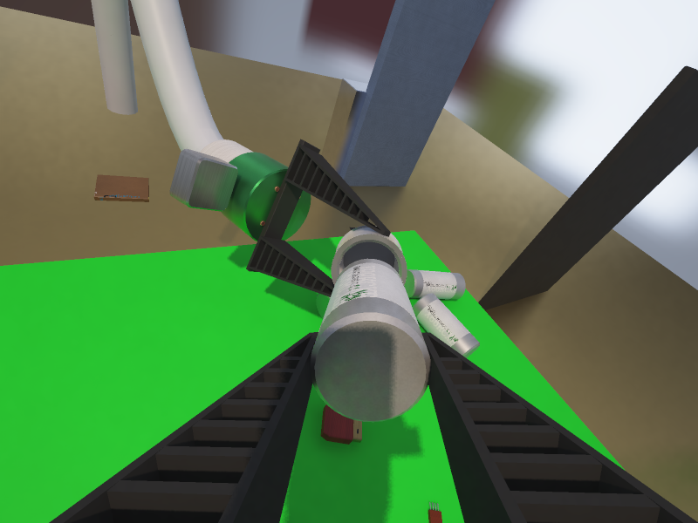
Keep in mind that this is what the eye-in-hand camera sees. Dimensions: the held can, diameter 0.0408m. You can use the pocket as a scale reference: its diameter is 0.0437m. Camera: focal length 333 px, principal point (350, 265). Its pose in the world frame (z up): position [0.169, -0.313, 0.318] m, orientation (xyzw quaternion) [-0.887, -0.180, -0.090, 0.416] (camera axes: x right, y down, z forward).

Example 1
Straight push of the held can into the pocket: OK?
Yes. It's lined up and straight, so push it straight in.
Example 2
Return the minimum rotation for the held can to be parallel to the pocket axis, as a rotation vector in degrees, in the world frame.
[0, 0, 0]
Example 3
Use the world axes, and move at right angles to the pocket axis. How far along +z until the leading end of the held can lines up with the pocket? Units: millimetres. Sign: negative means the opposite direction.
0.0
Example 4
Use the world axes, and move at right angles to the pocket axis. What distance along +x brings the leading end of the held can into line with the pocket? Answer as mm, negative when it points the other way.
0.0
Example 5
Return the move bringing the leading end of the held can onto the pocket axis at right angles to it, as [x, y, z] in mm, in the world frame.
[0.0, 0.0, 0.0]
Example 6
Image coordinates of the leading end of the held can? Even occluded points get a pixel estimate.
(369, 291)
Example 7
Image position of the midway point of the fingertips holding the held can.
(369, 342)
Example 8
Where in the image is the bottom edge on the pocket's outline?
(368, 300)
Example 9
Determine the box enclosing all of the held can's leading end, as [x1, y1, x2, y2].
[338, 261, 400, 320]
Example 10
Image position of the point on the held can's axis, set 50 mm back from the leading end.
(369, 325)
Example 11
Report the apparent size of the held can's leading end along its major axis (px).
62 px
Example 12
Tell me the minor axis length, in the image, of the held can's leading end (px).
59 px
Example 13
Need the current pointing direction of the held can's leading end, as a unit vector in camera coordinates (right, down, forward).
[0.05, -0.22, 0.97]
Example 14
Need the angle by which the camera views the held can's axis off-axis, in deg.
17.5°
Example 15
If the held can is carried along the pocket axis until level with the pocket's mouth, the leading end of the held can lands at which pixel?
(368, 271)
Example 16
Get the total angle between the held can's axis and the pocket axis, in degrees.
0.0°
